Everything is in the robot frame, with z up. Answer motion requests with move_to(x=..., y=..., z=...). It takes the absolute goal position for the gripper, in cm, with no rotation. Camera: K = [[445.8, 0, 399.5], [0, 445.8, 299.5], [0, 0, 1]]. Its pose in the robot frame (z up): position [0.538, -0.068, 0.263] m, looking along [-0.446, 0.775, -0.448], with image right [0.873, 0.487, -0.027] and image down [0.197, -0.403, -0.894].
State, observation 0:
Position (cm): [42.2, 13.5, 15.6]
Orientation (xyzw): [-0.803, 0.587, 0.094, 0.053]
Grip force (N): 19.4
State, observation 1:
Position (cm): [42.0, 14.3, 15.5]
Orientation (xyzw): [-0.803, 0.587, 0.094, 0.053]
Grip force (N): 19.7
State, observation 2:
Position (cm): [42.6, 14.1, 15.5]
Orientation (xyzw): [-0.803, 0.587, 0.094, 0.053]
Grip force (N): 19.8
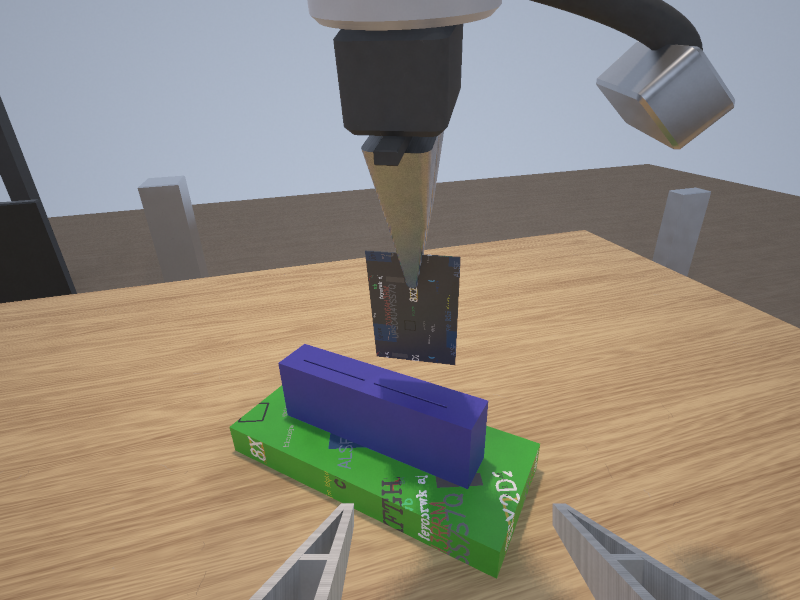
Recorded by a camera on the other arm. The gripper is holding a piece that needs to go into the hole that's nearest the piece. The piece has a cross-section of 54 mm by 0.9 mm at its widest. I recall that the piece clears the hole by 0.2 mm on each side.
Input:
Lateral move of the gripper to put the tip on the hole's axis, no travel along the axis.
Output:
move_to(x=42.9, y=12.5, z=15.5)

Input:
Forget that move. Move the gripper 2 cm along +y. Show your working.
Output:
Now at [42.6, 14.1, 15.5]
Move by [0.0, 2.0, 0.0]
x: 42.6 + 0.0 = 42.6
y: 14.1 + 2.0 = 16.1
z: 15.5 + 0.0 = 15.5
Answer: move_to(x=42.6, y=16.1, z=15.5)
